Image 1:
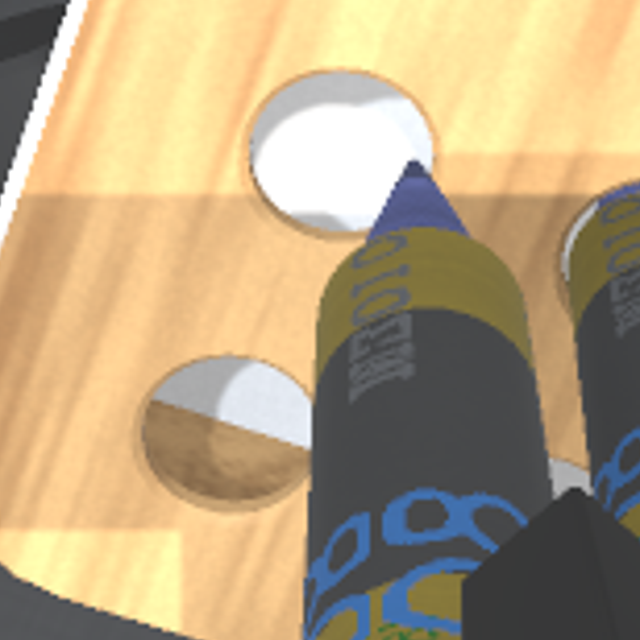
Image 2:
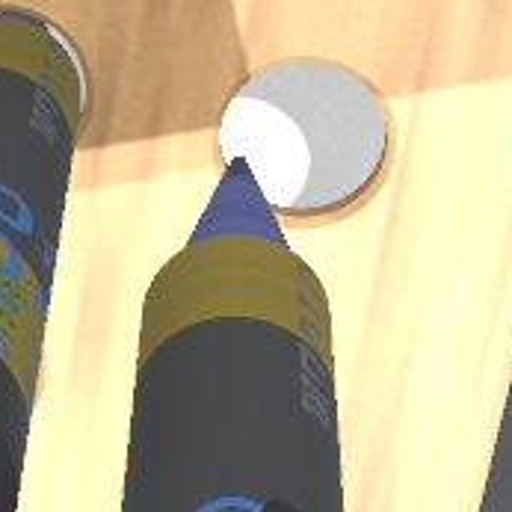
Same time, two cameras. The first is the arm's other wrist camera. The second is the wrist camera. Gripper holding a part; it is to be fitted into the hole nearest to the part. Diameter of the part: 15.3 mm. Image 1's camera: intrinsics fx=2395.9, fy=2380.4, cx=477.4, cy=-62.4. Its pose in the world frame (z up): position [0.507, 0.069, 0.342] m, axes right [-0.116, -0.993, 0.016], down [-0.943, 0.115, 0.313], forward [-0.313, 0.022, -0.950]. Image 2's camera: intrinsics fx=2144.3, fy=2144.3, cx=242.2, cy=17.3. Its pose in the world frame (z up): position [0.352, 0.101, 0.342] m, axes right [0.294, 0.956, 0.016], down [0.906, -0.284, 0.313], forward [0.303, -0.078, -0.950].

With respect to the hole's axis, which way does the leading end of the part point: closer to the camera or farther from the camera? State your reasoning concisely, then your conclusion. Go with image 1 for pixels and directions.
Leading end at (414, 168)
50 mm back along its center line: (428, 453)
If it were straight, that would be at (406, 477)
The difference has a component of 24.7 px closer to the camera
At about 13.51 px/mm, that's 24.7 / 13.51 = 1.8 mm
Its rear end leans asin(1.8 / 50) = 2° that way, so its leading end points farther from the camera
=> Farther
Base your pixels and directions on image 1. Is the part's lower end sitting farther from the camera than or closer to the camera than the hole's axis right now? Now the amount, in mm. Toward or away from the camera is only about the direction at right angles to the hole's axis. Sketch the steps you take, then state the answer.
Image 1: leading end at (414, 168), hole at (340, 162)
Image 2: leading end at (239, 162), hole at (304, 143)
Let g be the gap along the axis, d the offset away from image 1's camera, and s the offset to the right in image 1
s ≈ 6.3 mm
In image 1 it looks -0.1 mm out along the axis: 0.4 g + 0.91 d - 0.03 s = -0.1
In image 2 it looks 1.1 mm out along the axis: 0.37 g - 0.93 d = 1.1
Solving: g = 1.5 mm, d = -0.6 mm
=> 0.6 mm closer
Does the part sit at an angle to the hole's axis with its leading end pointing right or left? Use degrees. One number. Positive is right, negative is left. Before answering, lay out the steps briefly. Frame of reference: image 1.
Leading end at (414, 168)
50 mm back along its center line: (428, 453)
If it were straight, that would be at (406, 477)
The difference has a component of 20.1 px right
At about 15.43 px/mm, that's 20.1 / 15.43 = 1.3 mm
Its rear end leans asin(1.3 / 50) = 1° that way, so its leading end points left
=> -1
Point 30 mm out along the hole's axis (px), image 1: (324, 325)
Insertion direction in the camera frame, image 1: [-0.02, -0.31, 0.95]
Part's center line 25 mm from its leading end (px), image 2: (236, 287)
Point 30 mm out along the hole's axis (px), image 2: (320, 279)
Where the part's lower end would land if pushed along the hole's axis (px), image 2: (238, 156)
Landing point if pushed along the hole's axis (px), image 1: (414, 160)
